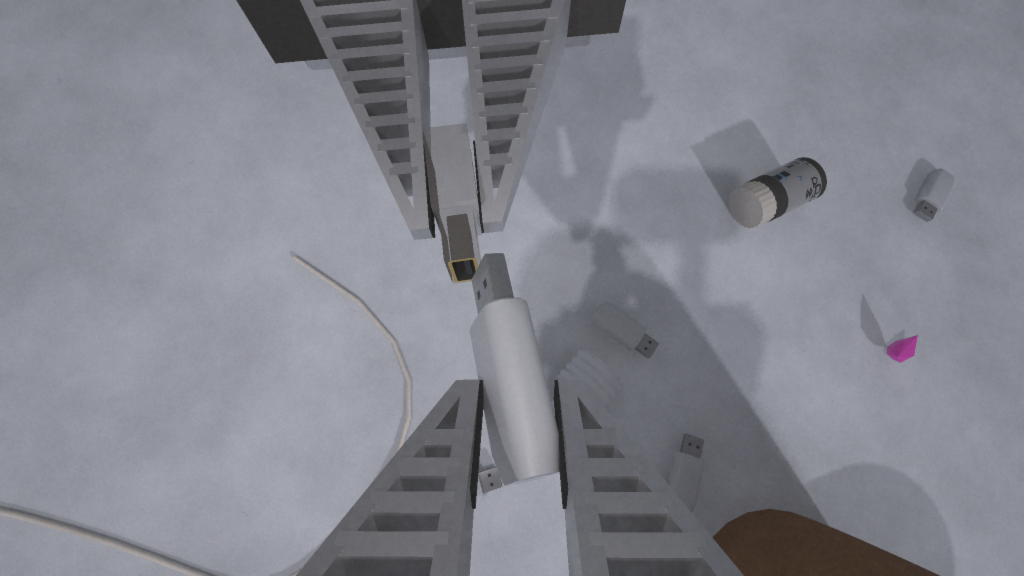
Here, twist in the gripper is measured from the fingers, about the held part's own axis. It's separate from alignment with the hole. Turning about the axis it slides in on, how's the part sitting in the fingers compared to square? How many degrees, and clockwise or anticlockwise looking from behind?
19.4 degrees clockwise
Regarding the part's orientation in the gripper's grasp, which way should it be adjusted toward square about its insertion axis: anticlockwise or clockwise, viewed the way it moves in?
Anticlockwise
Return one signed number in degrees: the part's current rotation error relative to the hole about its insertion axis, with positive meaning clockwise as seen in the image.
20.4
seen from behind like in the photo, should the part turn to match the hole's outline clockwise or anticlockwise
anticlockwise
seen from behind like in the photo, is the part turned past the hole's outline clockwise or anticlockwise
clockwise
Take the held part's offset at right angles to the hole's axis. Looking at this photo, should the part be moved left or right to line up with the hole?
It should be moved left.
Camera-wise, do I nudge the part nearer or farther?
farther
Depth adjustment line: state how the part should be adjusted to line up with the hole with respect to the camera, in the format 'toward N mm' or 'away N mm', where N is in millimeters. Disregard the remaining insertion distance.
away 8.7 mm
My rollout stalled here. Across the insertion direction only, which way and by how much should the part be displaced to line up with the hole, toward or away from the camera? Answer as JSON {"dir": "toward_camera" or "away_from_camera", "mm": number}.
{"dir": "away_from_camera", "mm": 8.7}
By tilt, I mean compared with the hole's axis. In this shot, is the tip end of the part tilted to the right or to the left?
It's tilted to the left.
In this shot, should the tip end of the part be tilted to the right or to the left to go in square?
It should be tilted to the right.
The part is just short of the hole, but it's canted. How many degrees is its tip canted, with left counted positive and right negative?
+3.1°
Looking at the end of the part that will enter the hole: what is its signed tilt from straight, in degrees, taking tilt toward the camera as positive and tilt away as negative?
-5.2°
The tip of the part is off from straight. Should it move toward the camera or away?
toward
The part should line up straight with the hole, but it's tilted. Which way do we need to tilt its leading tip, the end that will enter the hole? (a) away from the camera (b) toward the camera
b
